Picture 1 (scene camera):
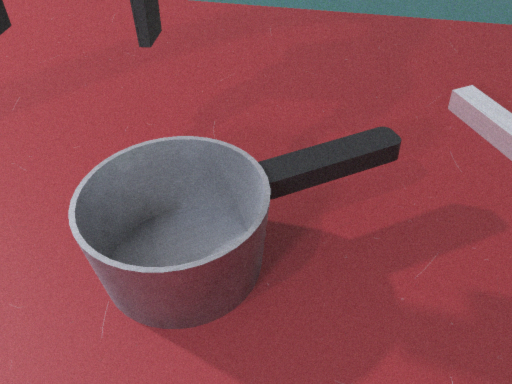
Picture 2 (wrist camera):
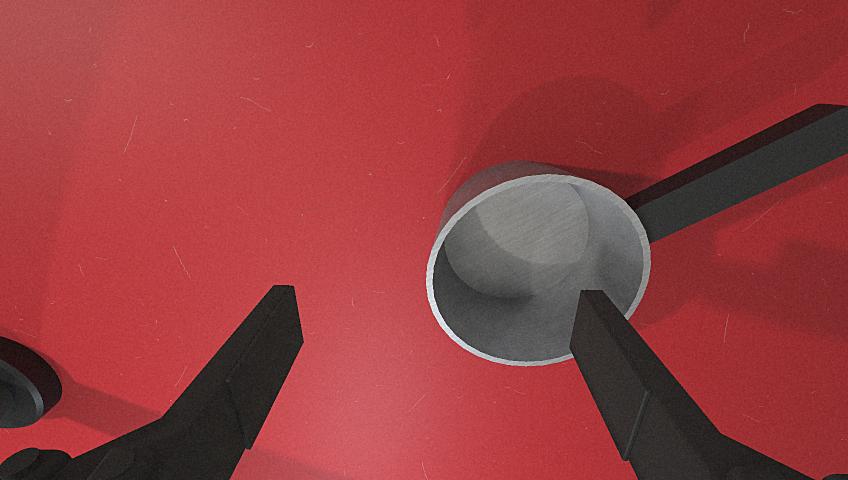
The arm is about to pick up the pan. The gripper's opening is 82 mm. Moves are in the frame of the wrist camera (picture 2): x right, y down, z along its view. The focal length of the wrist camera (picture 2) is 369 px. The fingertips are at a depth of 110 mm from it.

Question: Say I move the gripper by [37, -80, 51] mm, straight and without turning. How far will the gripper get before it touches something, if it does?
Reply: All the way

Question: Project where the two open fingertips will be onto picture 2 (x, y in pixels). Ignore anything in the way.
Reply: [422, 108] and [611, 108]

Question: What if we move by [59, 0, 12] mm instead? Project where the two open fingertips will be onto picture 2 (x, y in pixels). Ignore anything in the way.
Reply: [488, 307] and [740, 311]

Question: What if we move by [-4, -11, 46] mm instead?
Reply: [326, 267] and [521, 270]
